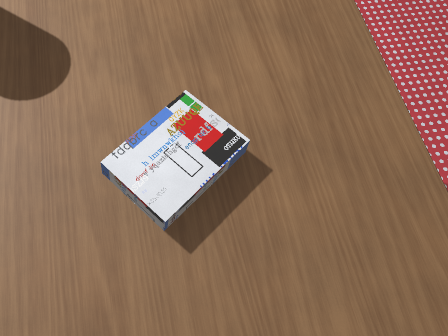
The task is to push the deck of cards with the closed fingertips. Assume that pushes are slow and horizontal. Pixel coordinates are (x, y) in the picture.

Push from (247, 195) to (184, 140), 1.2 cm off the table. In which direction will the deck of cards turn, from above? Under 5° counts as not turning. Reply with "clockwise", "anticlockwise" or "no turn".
anticlockwise
